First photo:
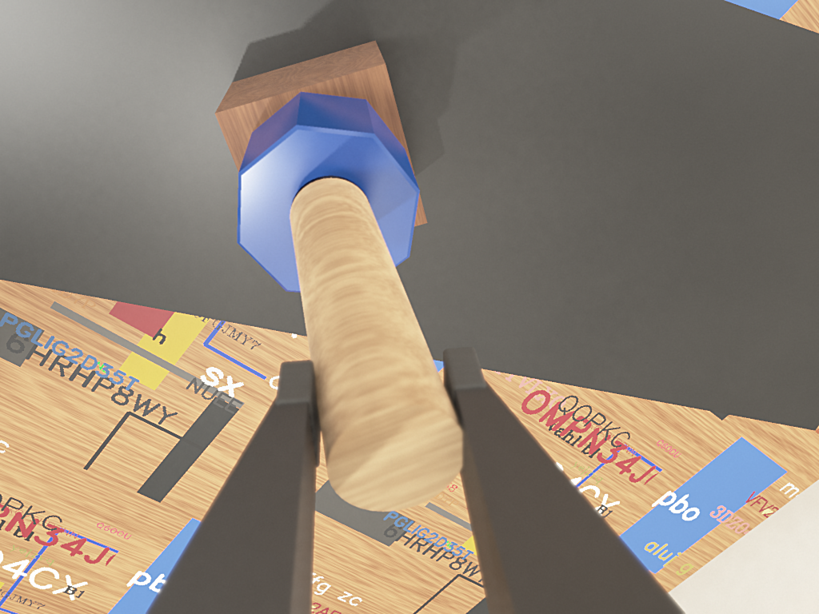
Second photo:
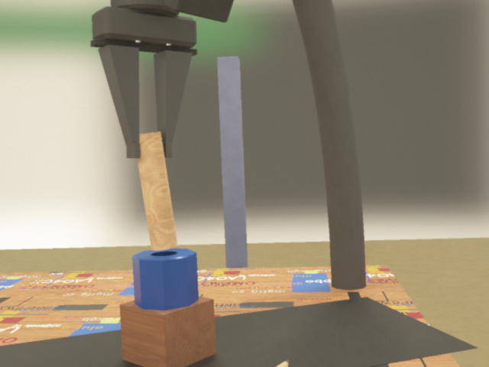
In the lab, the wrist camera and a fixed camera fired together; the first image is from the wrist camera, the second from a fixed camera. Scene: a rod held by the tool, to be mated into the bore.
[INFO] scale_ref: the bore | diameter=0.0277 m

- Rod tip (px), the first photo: (330, 216)
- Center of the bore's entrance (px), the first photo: (331, 214)
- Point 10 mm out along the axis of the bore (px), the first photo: (331, 225)
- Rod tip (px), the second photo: (164, 247)
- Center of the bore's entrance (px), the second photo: (164, 253)
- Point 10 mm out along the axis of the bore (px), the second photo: (163, 244)
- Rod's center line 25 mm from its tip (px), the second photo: (160, 223)
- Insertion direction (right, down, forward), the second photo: [0.04, 1.00, 0.06]
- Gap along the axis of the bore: 6.9 mm
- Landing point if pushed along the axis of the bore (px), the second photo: (164, 253)
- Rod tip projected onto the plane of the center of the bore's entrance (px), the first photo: (330, 209)
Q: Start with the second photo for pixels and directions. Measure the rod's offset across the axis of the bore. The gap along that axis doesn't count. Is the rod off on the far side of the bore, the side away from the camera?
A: No
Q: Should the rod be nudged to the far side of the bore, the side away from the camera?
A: Yes
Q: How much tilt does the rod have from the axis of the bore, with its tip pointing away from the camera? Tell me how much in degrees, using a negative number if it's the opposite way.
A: +0.9
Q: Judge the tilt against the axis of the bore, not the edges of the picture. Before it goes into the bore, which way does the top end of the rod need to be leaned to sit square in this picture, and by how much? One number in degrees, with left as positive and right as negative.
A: -5.8°
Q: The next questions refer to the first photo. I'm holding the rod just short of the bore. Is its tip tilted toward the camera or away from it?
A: Toward the camera.
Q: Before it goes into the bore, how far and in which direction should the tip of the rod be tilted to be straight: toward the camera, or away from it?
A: 1.6° away from the camera
